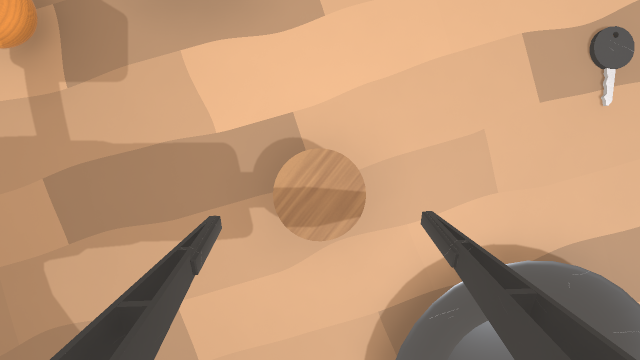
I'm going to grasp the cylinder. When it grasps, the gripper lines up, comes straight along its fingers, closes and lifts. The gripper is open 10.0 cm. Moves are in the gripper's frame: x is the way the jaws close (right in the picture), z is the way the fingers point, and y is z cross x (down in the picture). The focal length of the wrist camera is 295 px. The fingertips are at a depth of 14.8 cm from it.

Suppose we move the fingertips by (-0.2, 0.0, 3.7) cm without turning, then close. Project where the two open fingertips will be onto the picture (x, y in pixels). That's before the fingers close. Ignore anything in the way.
(234, 192) and (396, 189)

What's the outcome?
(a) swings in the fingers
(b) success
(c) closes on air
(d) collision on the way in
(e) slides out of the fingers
b
